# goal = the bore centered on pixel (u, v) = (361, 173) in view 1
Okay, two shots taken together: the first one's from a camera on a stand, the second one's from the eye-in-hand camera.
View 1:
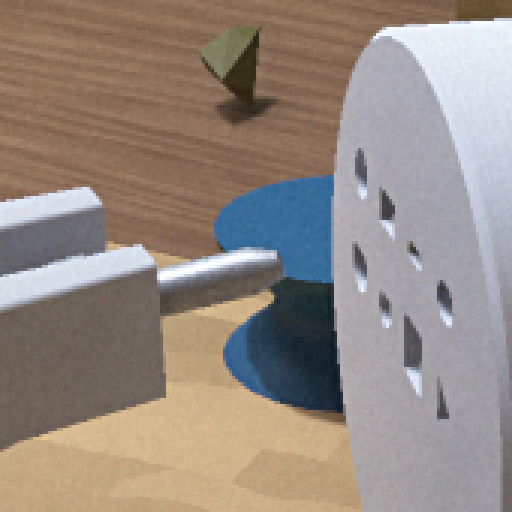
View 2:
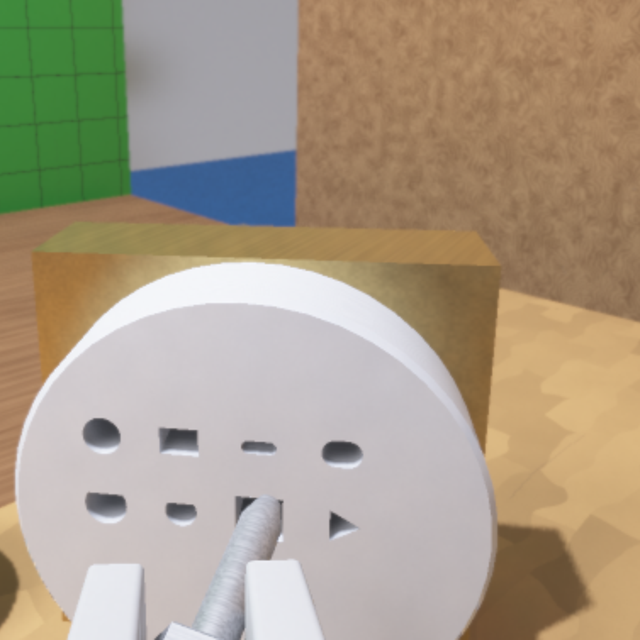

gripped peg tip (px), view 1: [281, 264]
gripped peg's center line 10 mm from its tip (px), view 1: [209, 281]
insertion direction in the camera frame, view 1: [0.97, -0.08, 0.23]
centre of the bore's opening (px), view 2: [101, 435]
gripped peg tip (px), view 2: [269, 503]
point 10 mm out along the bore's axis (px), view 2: [83, 464]
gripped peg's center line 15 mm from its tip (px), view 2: [235, 586]
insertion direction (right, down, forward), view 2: [0.17, -0.25, 0.95]
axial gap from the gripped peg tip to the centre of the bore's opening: 19.7 mm
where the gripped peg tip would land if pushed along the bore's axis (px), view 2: [279, 437]
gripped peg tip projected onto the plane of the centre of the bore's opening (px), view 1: [422, 251]
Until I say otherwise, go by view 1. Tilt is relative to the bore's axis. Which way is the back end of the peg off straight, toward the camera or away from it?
Away from the camera, by 19°.
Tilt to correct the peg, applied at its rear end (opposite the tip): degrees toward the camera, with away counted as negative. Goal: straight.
19°
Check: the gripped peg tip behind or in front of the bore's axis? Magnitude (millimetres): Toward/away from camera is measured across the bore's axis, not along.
in front, 32.2 mm
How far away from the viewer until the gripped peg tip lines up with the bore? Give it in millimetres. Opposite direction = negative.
+32.2
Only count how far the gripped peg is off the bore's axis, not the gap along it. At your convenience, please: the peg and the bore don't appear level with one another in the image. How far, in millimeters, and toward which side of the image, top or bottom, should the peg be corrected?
Toward the top, 11.9 mm
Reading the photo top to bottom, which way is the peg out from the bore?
Toward the bottom
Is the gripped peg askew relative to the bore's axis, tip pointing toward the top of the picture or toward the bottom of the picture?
up
